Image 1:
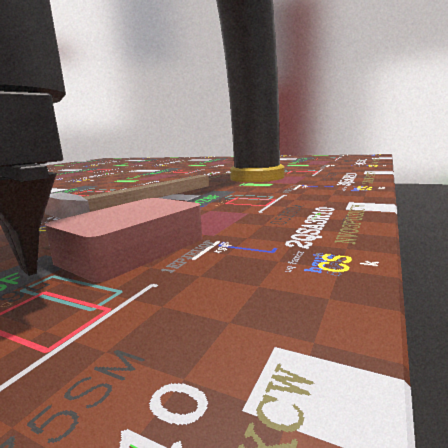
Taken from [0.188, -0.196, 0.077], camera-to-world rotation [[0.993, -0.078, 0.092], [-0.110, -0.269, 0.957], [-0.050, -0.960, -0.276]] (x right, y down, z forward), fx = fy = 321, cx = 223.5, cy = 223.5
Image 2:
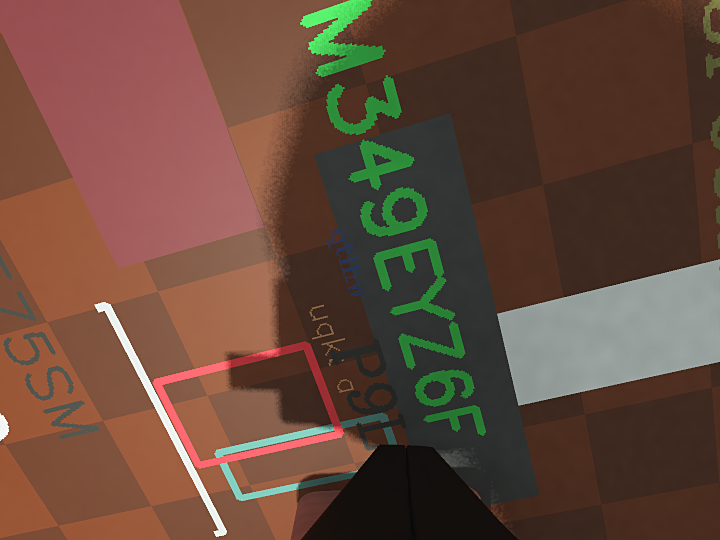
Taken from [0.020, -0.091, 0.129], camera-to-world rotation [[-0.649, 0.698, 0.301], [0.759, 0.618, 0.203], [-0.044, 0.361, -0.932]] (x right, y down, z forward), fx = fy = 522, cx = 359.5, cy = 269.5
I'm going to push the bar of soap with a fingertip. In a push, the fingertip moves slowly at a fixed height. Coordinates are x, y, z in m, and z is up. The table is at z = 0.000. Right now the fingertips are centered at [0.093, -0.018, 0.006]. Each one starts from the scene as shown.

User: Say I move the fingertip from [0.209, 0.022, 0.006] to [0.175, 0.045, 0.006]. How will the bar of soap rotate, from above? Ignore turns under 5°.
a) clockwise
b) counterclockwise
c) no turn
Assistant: b

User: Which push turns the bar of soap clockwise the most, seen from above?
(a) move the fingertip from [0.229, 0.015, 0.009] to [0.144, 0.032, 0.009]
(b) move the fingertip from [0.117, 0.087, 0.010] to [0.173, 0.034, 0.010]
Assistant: (b)

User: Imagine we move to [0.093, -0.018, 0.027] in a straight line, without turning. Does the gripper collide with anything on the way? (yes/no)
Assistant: no

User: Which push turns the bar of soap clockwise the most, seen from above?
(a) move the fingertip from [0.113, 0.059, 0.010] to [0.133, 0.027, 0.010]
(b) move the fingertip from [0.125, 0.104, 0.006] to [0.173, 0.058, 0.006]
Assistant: (b)

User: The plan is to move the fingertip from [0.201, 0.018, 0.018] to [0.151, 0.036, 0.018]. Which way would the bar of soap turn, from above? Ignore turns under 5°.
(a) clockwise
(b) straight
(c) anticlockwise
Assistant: c

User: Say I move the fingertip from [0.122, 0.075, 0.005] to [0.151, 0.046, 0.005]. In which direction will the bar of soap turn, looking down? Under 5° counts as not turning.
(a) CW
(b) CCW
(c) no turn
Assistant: a

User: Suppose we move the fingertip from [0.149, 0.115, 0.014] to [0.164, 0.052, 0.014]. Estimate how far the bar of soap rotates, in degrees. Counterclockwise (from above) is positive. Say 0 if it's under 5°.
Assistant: -16

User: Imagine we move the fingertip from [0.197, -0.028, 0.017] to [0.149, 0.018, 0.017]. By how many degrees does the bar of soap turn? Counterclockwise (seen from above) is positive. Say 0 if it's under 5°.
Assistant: 0

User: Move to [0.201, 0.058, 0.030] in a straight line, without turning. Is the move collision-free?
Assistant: No
